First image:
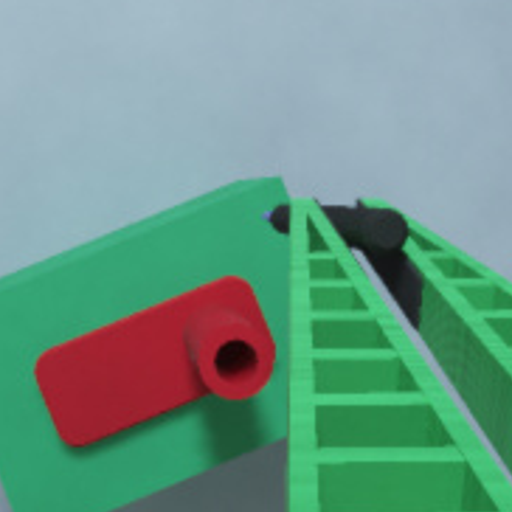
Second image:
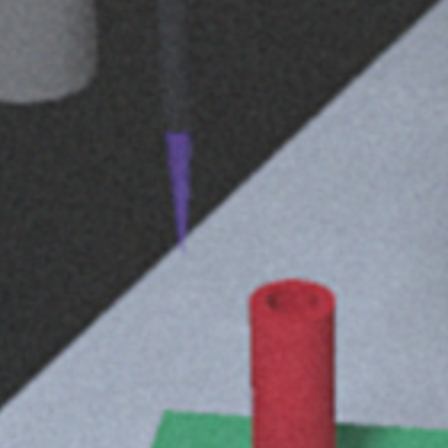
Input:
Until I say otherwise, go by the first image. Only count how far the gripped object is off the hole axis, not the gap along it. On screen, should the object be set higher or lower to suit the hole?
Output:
lower
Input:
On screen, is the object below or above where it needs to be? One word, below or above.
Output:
above
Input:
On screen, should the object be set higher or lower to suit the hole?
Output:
lower
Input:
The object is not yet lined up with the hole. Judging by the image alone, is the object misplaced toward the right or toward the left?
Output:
Toward the right
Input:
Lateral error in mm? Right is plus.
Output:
3 mm
